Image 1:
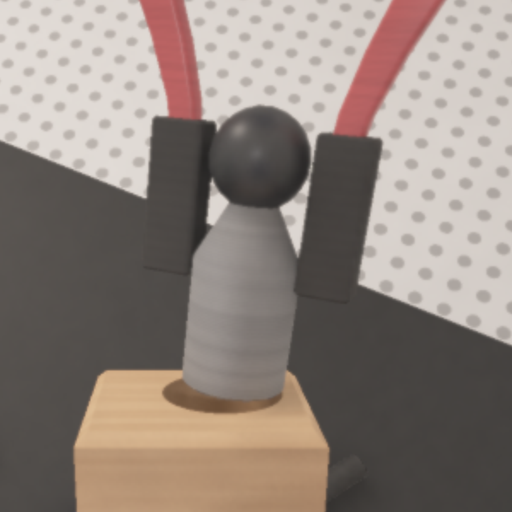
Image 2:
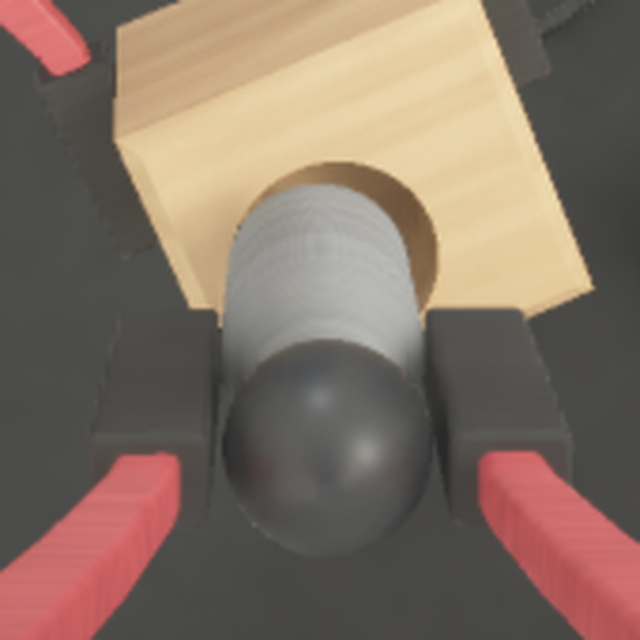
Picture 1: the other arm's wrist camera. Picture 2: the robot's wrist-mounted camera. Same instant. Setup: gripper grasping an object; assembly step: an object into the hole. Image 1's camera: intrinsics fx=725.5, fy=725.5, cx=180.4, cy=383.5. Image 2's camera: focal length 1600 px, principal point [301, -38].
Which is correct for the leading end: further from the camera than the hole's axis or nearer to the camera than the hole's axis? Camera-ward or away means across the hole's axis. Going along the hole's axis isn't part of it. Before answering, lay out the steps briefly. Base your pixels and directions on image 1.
Image 1: leading end at [232, 382], hole at [222, 392]
Image 2: leading end at [317, 268], hole at [334, 263]
Let g be the gap along the axis, d the offset away from image 1's camera, and s the offset to the right in image 1
s ≈ 1.7 mm
In image 1 it looks 1.6 mm out along the axis: 0.94 g + 0.33 d = 1.6
In image 2 it looks -0.1 mm out along the axis: 0.38 g + 0.93 d - 0.01 s = -0.1
Solving: g = 2.0 mm, d = -0.9 mm
Answer: Nearer
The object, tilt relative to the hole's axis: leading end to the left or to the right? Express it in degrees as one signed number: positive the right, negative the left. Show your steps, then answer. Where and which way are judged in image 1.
Leading end at [232, 382]
30 mm back along its center line: [254, 201]
If it were straight, that would be at [236, 199]
The difference has a component of 17.8 px to the right
At about 6.51 px/mm, that's 17.8 / 6.51 = 2.7 mm
Its tail end leans asin(2.7 / 30) = 5° that way, so its leading end points to the left
Answer: -5
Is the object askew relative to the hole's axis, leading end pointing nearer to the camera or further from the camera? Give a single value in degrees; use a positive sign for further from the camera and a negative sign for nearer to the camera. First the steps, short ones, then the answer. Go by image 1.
If it were straight, the object would be seen about 71° from end-on
It's seen about 69° from end-on
Its tail end leans 71 - 69 = 2° nearer to the camera, so its leading end points further from the camera
Answer: 2
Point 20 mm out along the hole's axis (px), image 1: [224, 275]
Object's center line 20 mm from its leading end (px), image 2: [322, 354]
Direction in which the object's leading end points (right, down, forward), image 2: [-0.01, -0.17, 0.99]
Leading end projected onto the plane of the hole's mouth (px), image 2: [315, 260]
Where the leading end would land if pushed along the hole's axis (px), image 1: [232, 394]
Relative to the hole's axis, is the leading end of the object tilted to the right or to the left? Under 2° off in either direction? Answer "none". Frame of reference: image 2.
Right
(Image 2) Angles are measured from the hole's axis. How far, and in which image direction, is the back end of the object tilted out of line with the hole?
5° to the left
